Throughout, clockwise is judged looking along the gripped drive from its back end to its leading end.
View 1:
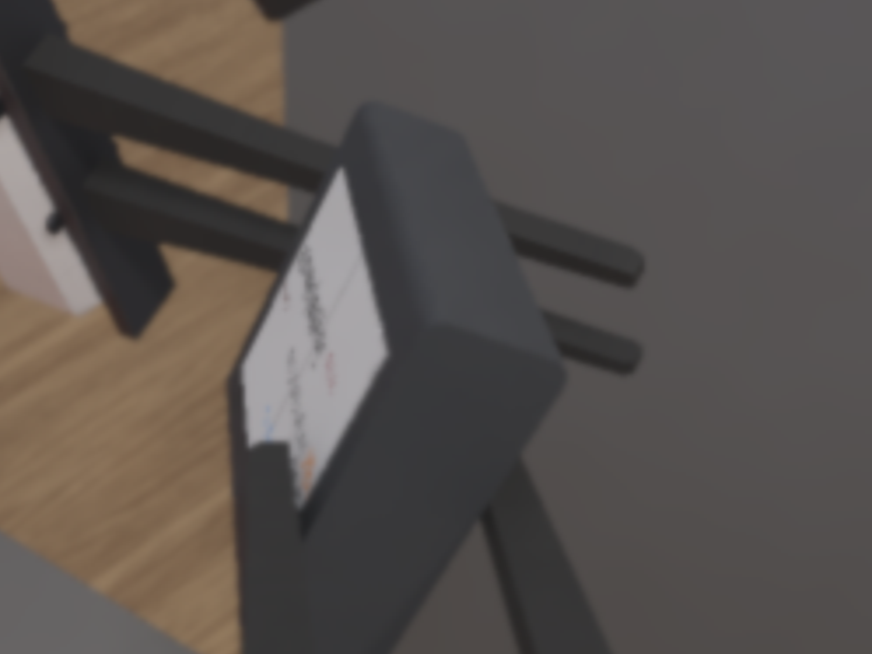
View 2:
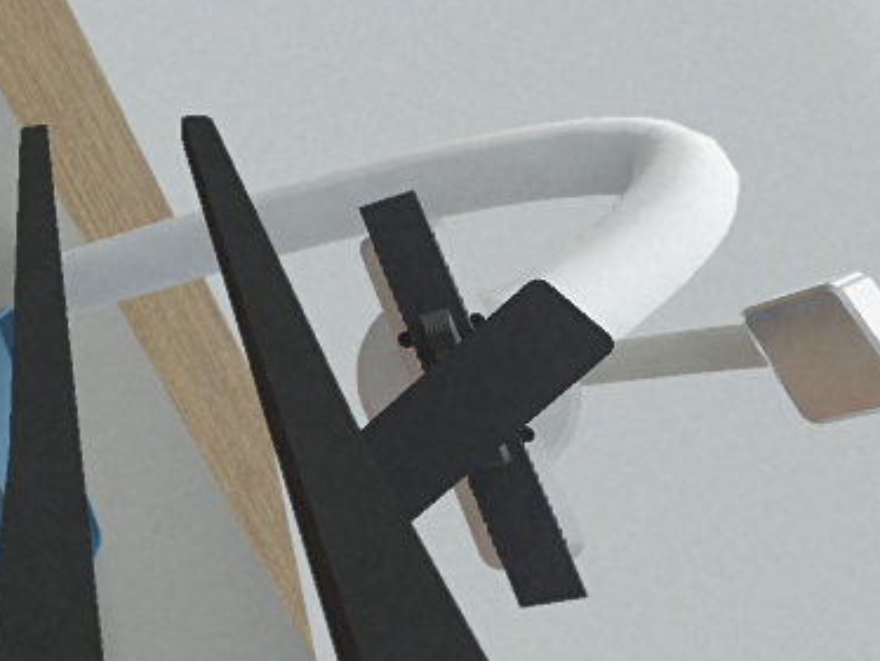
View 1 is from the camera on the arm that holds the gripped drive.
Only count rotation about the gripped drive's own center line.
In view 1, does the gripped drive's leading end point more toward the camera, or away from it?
away
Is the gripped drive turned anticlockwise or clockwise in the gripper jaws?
clockwise
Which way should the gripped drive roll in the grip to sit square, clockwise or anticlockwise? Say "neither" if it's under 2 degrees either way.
anticlockwise
